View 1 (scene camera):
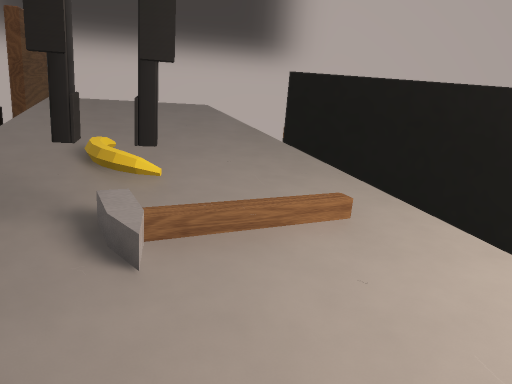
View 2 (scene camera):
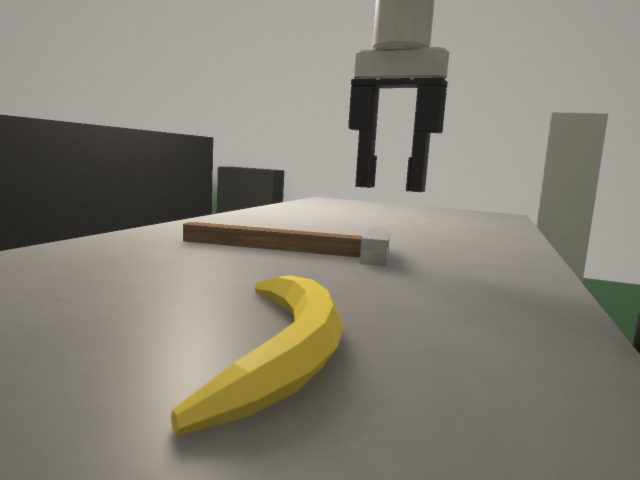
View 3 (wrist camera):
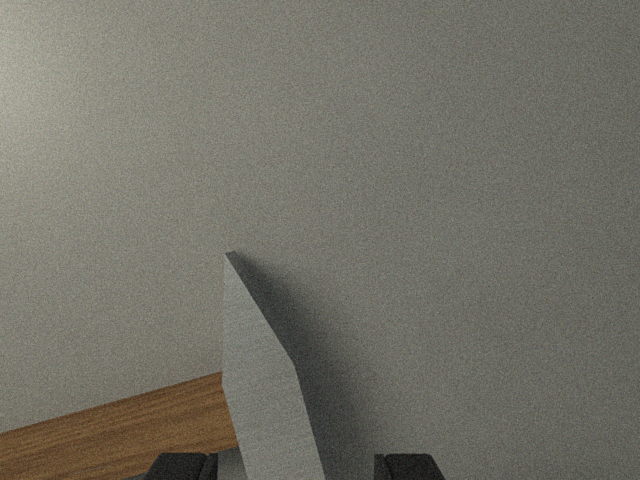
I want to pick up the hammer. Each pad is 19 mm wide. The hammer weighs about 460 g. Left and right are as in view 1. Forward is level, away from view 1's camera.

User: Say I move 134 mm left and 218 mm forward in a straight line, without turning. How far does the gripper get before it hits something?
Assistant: All the way
